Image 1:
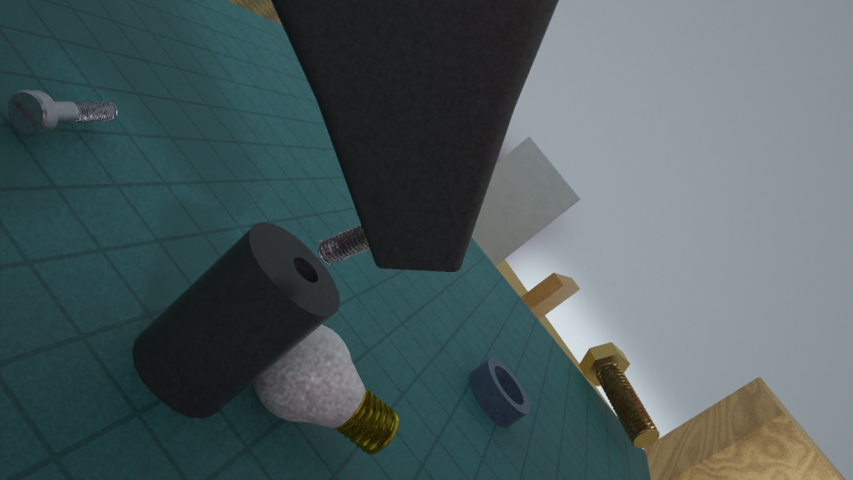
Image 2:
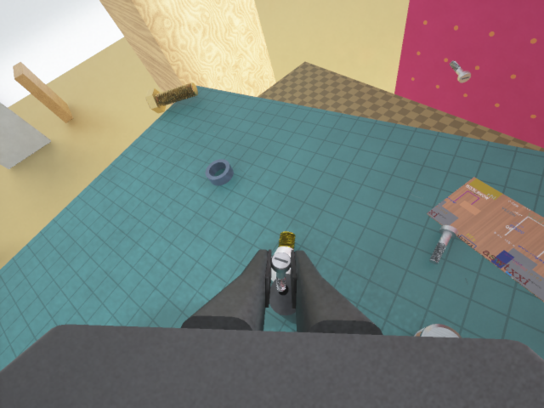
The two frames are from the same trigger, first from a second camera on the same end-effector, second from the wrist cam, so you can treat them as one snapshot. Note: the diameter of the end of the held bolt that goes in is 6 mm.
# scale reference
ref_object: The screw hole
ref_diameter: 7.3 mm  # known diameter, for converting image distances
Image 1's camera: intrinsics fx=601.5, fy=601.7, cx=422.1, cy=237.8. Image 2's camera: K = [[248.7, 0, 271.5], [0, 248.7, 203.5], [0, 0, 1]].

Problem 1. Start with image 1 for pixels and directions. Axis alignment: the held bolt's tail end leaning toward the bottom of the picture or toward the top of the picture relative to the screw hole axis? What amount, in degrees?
down, 18 degrees
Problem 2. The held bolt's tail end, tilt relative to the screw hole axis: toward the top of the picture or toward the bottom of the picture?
down
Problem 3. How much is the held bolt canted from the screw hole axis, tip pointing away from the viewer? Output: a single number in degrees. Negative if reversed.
7
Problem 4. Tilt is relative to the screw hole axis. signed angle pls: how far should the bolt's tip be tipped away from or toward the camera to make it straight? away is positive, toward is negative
-7°
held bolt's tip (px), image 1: x=324, y=252
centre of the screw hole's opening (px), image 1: x=306, y=269
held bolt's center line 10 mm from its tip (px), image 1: x=362, y=238
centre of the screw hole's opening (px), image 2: x=283, y=289
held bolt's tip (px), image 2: x=280, y=287
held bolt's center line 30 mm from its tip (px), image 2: x=281, y=261
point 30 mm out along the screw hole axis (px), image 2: x=271, y=276
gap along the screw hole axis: 6.1 mm
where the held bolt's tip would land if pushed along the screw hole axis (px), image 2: x=282, y=289
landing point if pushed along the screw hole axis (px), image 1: x=306, y=269
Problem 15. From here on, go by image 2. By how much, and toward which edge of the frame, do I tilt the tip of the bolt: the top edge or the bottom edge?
13° toward the top edge
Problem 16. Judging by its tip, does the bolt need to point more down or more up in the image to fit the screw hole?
up
